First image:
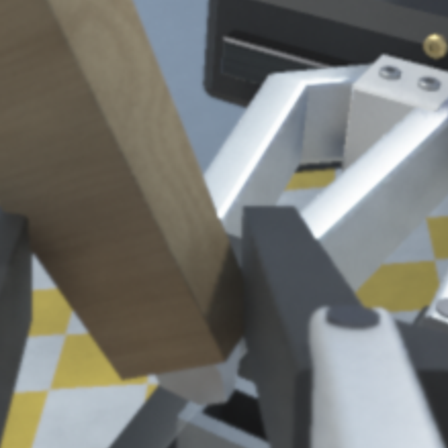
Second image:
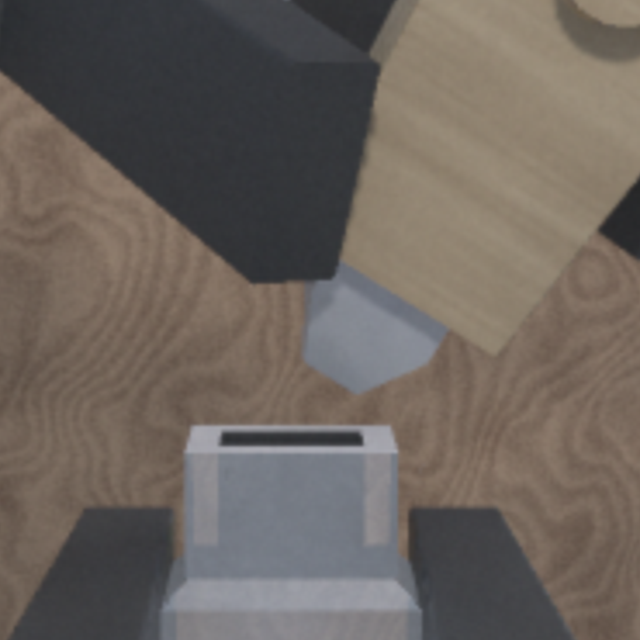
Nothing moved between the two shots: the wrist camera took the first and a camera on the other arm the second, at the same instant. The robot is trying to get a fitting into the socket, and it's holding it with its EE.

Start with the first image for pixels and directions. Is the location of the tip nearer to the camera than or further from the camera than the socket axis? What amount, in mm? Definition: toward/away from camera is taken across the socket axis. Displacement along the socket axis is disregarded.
1.6 mm nearer
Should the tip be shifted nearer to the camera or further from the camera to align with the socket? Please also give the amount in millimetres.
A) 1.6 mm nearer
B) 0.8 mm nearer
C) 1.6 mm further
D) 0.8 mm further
C
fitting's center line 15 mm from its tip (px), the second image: [449, 189]
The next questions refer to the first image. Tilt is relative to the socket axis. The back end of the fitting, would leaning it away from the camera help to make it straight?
No
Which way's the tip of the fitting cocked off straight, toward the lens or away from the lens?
Toward
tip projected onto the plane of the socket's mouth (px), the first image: [215, 419]
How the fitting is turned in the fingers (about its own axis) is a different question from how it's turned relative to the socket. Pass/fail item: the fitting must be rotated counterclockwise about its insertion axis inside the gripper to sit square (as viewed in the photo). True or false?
True
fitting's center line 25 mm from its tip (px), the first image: [122, 222]
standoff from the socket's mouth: 3.8 mm
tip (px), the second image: [329, 375]
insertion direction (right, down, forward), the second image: [0.00, 0.99, 0.10]
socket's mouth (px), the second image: [291, 438]
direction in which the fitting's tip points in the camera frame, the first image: [0.46, 0.87, 0.17]
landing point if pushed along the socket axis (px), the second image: [329, 431]
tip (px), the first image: [216, 397]
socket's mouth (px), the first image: [246, 412]
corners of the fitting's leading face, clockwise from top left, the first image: [207, 392], [234, 388], [226, 401], [199, 405]
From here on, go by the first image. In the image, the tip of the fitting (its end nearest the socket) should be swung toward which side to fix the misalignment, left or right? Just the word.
left
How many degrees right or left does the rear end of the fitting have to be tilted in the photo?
29.3° right.
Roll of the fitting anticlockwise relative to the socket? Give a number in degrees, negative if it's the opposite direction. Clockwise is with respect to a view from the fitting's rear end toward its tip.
4.9
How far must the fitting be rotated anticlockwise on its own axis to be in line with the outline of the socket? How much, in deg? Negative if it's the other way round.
-4.9
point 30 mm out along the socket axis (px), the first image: [259, 216]
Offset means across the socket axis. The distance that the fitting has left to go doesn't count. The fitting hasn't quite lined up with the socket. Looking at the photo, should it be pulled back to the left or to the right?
It should be pulled back to the right.
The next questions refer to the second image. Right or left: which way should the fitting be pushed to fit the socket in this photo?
It should be pushed to the left.
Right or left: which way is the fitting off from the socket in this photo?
It's off to the right.
